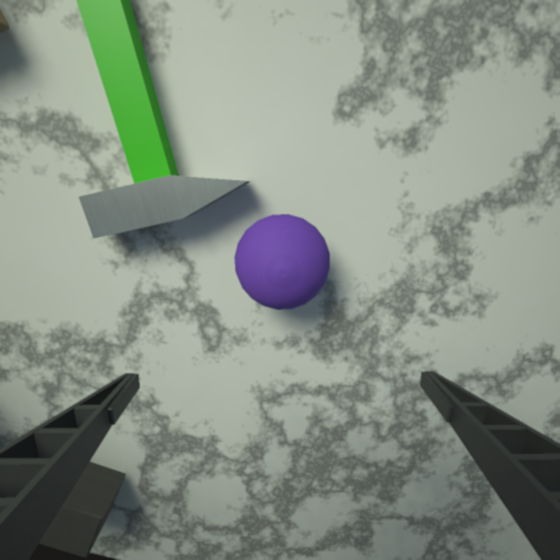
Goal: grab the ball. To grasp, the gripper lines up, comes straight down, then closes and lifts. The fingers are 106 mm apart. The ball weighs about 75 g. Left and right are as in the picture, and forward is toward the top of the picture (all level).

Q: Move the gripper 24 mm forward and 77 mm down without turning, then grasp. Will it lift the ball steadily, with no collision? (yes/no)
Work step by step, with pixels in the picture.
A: Open fingertips: (186, 271) and (370, 271)
Their height above the table: 58 mm
Way in: clear.
The fingers overlap it by 3 mm from their tips.
They meet a corner or a slope.
That's too steep for friction to hold.
Answer: no

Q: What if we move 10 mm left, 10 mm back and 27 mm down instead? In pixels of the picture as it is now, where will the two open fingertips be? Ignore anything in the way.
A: (143, 369) and (373, 367)

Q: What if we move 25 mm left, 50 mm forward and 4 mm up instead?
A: (42, 250) and (365, 249)
